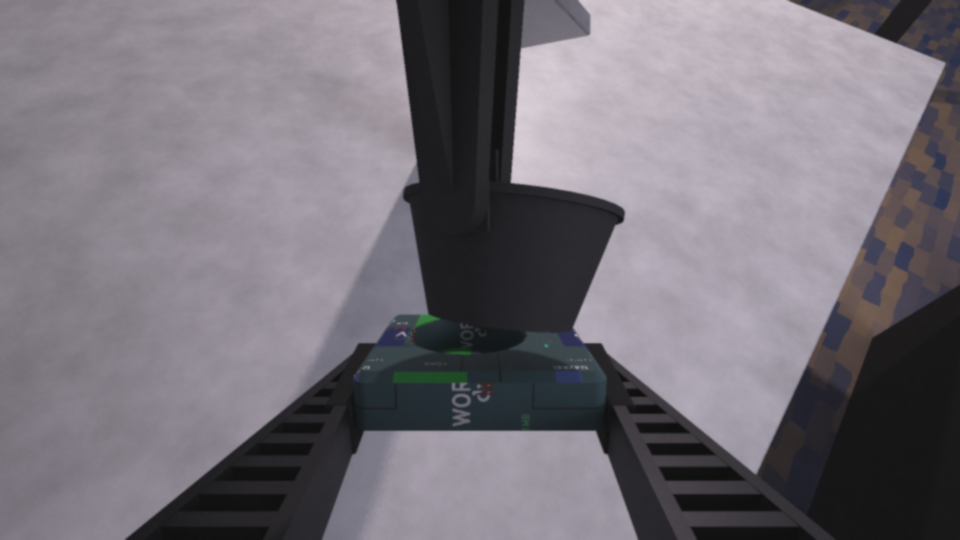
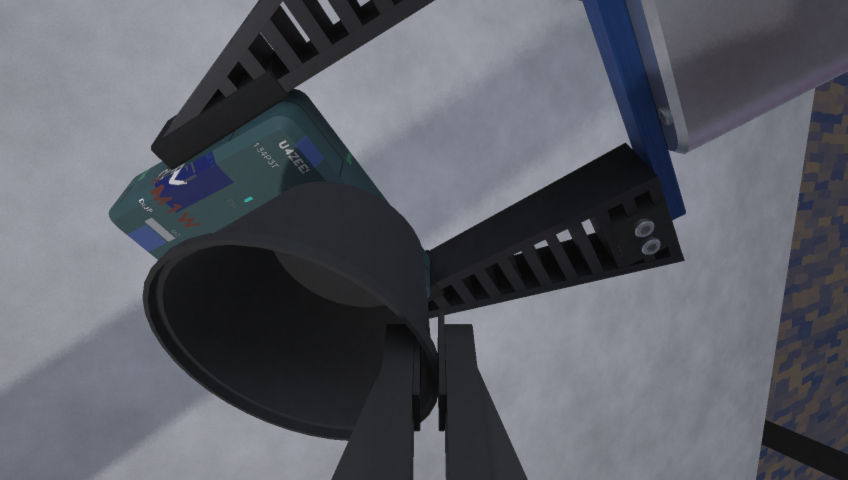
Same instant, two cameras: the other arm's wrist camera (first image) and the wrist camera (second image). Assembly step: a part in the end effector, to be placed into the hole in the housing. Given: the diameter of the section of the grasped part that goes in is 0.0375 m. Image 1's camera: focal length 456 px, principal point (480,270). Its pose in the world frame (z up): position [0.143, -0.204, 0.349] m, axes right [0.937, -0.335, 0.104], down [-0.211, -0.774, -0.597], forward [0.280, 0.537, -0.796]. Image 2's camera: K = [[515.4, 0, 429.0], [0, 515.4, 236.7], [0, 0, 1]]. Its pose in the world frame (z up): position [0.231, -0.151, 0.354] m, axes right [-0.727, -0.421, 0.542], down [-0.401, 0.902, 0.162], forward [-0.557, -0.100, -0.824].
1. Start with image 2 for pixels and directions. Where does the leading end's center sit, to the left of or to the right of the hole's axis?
Right

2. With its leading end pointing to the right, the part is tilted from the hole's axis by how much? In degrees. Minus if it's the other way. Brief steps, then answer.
Leading end at (344,250)
30 mm back along its center line: (290,356)
If it were straight, that would be at (324,360)
The difference has a component of 33.6 px to the left
At about 5.5 px/mm, that's 33.6 / 5.5 = 6.1 mm
Its back end leans asin(6.1 / 30) = 12° that way, so its leading end points to the right
Final answer: 12

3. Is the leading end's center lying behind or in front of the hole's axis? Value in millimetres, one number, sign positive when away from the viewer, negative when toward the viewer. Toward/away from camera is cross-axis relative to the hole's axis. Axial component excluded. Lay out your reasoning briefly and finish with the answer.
Image 2: leading end at (344,250), hole at (275,278)
Image 1: leading end at (499,320), hole at (467,333)
Let g be the gap along the axis, d the offset away from image 2's camera, and s the offset to the right in image 2
s ≈ 14.7 mm
In image 2 it looks -10.4 mm out along the axis: 0.74 g + 0.67 d - 0.04 s = -10.4
In image 1 it looks 8.3 mm across the axis (right is positive): -0.65 d - 0.76 s = 8.3
Solving: g = 13.9 mm, d = -30.0 mm
Final answer: -30.0
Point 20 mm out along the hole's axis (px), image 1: (467,274)
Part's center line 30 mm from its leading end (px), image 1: (512,206)
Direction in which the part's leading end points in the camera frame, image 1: [-0.11, 0.99, 0.00]
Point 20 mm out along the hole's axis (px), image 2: (256,336)
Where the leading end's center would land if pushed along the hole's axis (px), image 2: (351,212)
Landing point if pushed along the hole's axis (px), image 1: (499,371)
